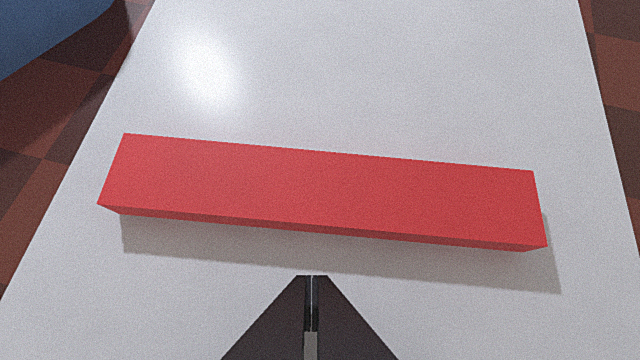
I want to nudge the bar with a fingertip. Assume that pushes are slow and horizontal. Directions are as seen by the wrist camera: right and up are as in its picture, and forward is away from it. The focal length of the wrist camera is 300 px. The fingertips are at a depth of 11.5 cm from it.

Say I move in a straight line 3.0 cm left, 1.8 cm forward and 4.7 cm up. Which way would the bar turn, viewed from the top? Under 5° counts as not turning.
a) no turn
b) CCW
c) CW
c
